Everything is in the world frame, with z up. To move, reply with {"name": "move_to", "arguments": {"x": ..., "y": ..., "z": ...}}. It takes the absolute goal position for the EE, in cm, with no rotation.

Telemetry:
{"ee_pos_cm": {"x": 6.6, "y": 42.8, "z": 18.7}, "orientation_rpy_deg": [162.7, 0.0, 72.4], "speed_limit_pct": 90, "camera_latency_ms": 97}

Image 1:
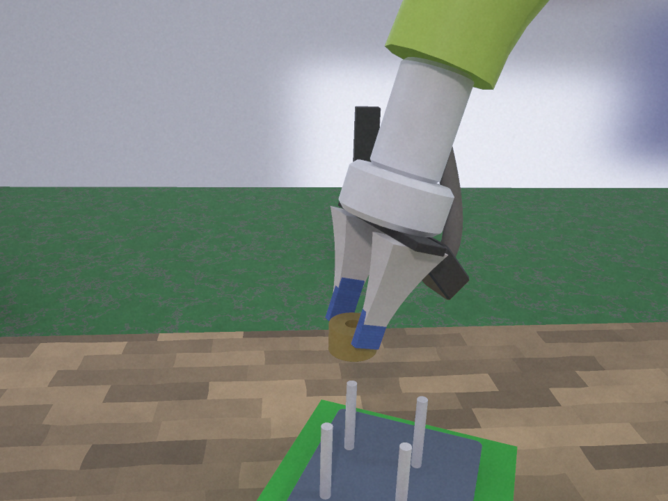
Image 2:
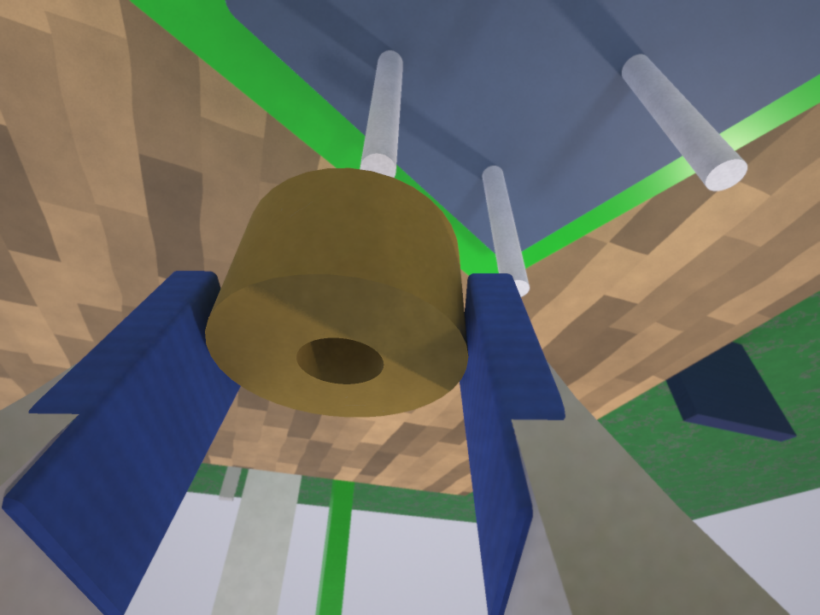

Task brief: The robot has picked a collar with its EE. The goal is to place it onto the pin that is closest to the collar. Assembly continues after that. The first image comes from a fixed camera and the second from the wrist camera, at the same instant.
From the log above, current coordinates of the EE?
{"x": 6.6, "y": 42.8, "z": 18.7}

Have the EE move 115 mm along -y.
{"name": "move_to", "arguments": {"x": 6.6, "y": 31.3, "z": 18.7}}

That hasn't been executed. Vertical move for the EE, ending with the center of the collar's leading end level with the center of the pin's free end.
{"name": "move_to", "arguments": {"x": 6.6, "y": 42.8, "z": 15.8}}
